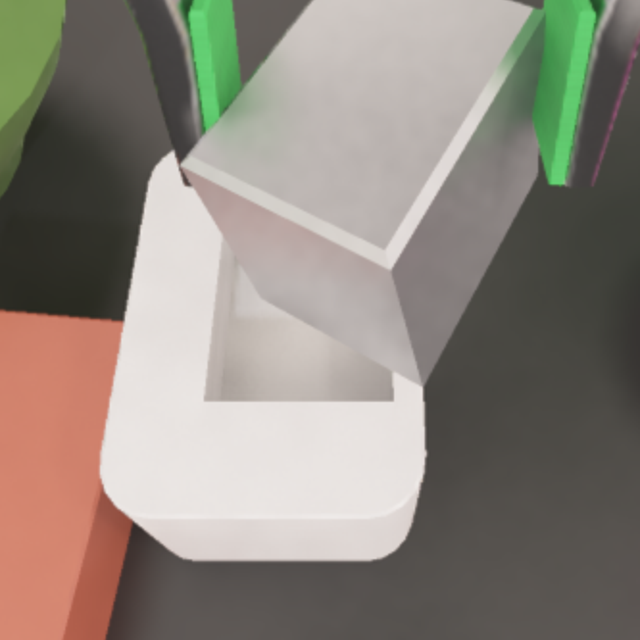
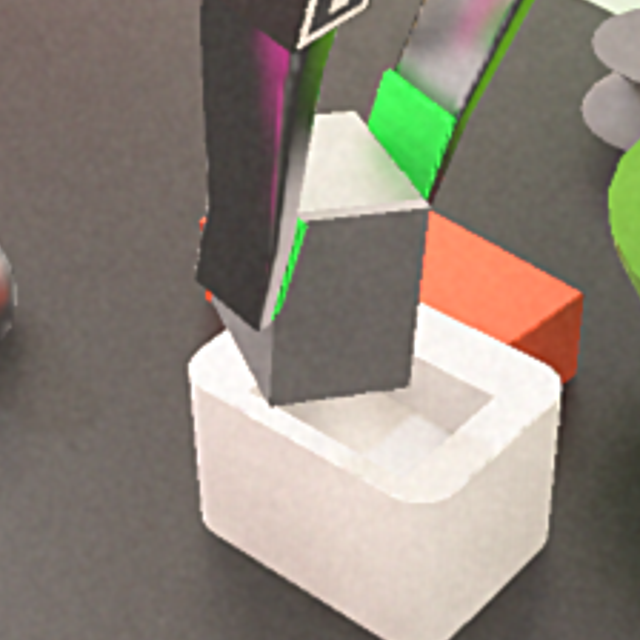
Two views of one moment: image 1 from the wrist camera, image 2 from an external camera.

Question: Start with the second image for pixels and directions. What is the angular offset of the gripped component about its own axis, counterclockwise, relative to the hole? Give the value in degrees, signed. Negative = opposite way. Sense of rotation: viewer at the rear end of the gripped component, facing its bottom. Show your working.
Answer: Across its bottom, its midline runs from (244, 355) to (368, 339)
Matched to the hole, that would run from (263, 373) to (348, 322)
So it's rolled about 31° clockwise
So: -31
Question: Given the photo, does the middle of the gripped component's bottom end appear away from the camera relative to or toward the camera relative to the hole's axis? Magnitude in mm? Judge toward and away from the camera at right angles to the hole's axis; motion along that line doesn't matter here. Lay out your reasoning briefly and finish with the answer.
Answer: The second image: bottom at (307, 347), hole at (370, 394)
The first image: bottom at (403, 238), hole at (304, 284)
Let g be the gap along the axis, d the offset away from the second image's camera, and s the offset to the right in the second image
s ≈ -13.0 mm
In the second image it looks 9.3 mm out along the axis: 0.75 g + 0.66 d + 0.02 s = 9.3
In the first image it looks 16.6 mm across the axis (right is positive): -0.87 d - 0.5 s = 16.6
Solving: g = 23.0 mm, d = -11.6 mm
So: toward, 11.6 mm
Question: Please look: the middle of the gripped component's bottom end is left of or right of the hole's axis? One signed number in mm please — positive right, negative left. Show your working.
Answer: Bottom at (307, 347), hole at (370, 394)
Gap along the axis ≈ 22.8 mm
Pushed straight in, it lands at (309, 431)
Its miss has a component of 61.7 px left
Scale that way ≈ 4.75 px/mm
Offset = 61.7 / 4.75 = 13.0 mm
So: -13.0
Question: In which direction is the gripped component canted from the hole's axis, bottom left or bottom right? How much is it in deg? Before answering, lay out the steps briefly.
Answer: Bottom at (307, 347)
30 mm back along its center line: (317, 216)
If it were straight, that would be at (303, 225)
The difference has a component of 13.5 px right
At about 5.29 px/mm, that's 13.5 / 5.29 = 2.6 mm
Its rear end leans asin(2.6 / 30) = 5° that way, so its bottom points left
So: left, 5 degrees
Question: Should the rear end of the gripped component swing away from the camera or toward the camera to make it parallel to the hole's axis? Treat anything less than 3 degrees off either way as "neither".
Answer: toward
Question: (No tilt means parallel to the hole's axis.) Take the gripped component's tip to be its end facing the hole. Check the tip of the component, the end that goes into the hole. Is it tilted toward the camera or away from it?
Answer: Toward the camera
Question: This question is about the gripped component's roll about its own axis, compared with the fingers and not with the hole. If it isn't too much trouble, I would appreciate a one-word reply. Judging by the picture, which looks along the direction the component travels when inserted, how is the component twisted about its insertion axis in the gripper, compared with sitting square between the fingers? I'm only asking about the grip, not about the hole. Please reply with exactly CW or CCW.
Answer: CW
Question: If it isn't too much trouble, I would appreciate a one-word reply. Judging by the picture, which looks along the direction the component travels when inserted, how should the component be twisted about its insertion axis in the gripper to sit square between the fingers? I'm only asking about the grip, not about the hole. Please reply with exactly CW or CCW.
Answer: CCW
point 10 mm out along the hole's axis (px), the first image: (300, 260)
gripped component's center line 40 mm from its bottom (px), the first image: (369, 89)
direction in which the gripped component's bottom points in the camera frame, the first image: [0.14, 0.58, 0.80]
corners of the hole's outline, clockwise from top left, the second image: (247, 391), (342, 318), (496, 396), (402, 478)
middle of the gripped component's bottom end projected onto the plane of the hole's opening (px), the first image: (398, 296)
